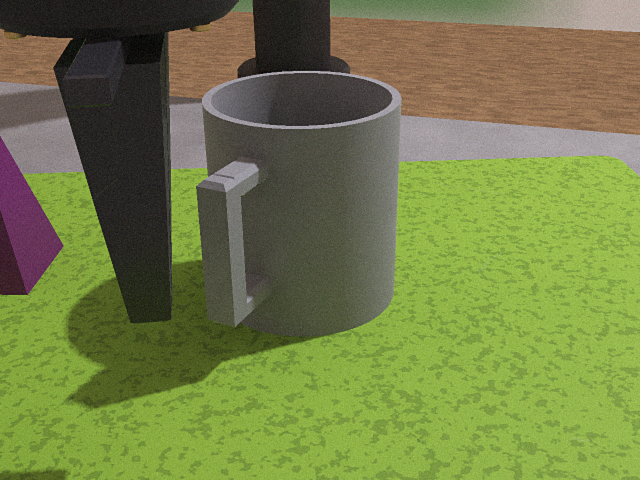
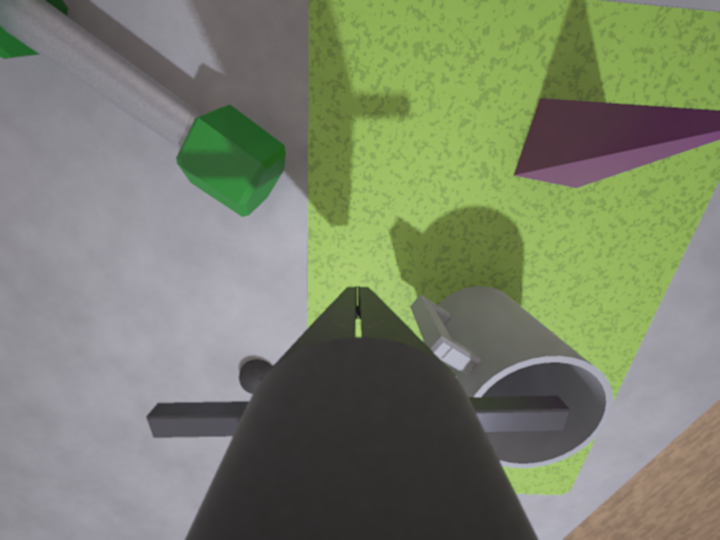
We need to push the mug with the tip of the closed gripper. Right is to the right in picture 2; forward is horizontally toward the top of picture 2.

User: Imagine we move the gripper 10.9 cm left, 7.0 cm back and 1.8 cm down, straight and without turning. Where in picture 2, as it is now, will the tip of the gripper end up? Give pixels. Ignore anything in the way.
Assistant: (209, 372)

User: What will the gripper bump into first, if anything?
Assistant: Nothing

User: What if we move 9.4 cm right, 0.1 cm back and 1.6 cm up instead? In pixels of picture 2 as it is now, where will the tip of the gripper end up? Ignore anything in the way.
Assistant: (530, 308)

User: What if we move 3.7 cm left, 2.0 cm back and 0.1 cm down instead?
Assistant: (297, 324)

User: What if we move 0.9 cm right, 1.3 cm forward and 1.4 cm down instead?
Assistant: (371, 266)

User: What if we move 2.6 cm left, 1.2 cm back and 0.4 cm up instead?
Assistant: (314, 316)
